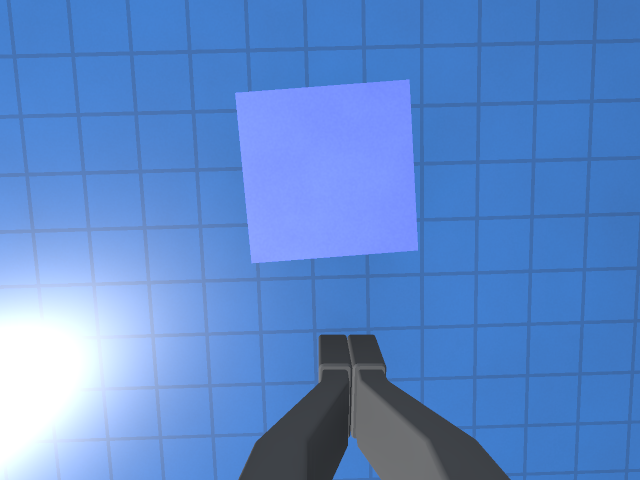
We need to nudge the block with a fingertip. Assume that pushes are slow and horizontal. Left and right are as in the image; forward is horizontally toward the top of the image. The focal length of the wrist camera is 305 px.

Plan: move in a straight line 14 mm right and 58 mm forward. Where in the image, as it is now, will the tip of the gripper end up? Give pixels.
[390, 195]

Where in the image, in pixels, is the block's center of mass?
[327, 178]

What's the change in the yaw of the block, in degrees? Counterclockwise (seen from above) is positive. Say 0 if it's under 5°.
35
